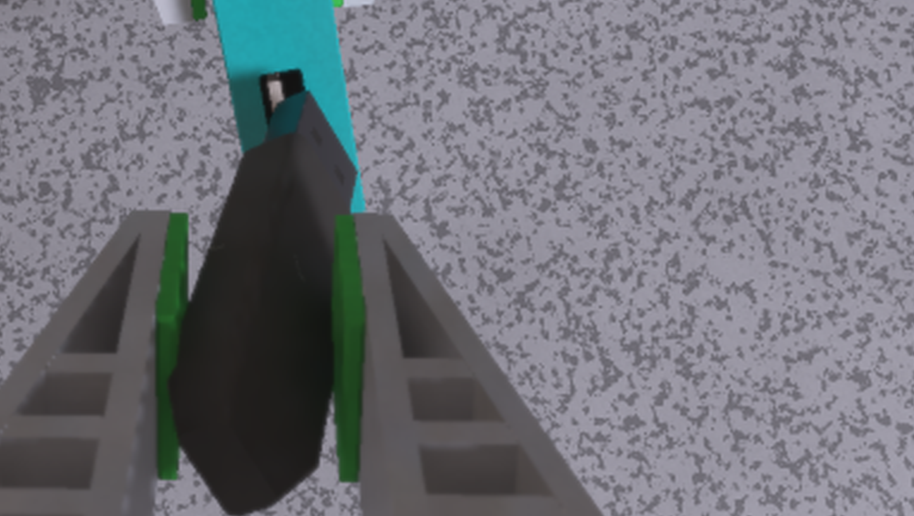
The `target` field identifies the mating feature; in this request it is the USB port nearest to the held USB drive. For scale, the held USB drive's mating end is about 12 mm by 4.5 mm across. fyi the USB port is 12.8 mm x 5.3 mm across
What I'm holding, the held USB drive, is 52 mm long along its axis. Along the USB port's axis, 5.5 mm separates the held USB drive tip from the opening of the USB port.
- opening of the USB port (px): (288, 119)
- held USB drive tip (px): (317, 137)
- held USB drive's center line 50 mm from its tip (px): (232, 452)
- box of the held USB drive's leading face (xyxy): [275, 87, 359, 185]
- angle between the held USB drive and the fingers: 11 degrees
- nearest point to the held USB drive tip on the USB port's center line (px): (291, 141)
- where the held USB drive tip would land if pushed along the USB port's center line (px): (312, 115)
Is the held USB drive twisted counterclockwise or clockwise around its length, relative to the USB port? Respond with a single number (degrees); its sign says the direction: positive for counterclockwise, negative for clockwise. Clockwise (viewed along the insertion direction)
+20
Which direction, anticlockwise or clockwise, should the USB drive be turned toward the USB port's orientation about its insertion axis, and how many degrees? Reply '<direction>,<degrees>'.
clockwise,20
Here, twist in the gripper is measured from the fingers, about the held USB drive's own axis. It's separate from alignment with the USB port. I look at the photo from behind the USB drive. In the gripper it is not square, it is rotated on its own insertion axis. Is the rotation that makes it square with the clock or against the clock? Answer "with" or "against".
with
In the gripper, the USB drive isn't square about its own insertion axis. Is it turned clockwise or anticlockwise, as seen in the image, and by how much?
anticlockwise, 30°
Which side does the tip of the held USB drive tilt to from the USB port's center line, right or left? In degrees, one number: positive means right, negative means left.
+14
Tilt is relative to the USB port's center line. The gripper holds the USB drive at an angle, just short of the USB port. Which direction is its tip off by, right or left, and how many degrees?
Right, 14 degrees
